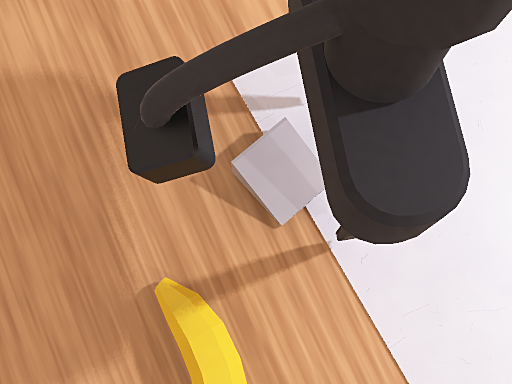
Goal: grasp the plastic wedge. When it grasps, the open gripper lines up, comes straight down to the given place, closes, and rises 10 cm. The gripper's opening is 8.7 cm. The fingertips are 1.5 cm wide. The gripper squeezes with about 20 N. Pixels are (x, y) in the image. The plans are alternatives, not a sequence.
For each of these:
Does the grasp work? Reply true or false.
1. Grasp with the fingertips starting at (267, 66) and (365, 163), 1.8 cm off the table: false
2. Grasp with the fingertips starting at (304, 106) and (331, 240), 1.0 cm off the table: false
